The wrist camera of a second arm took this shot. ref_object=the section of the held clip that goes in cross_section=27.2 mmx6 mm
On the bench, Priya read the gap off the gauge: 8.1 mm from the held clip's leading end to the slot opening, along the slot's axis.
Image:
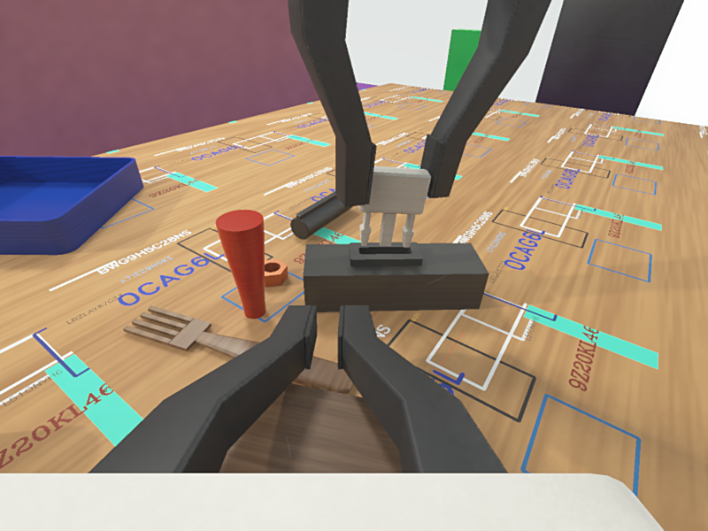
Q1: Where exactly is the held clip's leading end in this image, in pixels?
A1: (384, 243)

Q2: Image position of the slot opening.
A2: (385, 250)

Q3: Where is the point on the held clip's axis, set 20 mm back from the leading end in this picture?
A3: (390, 208)

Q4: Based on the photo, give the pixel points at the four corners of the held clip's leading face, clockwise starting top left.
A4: (360, 239), (406, 241), (409, 247), (361, 245)

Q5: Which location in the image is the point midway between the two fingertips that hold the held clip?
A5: (394, 195)

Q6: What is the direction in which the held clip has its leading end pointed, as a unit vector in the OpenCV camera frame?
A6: [-0.09, 0.81, 0.57]

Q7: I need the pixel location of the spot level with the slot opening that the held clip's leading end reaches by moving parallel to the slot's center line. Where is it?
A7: (383, 256)

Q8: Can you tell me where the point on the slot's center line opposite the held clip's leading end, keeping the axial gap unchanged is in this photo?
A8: (386, 237)

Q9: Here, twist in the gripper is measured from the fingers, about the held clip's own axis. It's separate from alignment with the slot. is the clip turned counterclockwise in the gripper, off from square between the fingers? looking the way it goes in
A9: no

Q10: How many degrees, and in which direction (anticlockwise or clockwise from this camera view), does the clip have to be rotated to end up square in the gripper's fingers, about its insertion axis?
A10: 18°, anticlockwise

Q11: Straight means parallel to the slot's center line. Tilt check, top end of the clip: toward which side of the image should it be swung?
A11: Left

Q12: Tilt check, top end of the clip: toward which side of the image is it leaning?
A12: Right

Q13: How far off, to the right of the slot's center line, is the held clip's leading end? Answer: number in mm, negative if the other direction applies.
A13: -1

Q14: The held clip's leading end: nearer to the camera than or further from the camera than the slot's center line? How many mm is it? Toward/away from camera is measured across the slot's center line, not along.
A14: Nearer, 6 mm

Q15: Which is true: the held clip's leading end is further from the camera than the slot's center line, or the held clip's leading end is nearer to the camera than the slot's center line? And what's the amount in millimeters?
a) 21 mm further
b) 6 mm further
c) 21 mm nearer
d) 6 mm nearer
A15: d
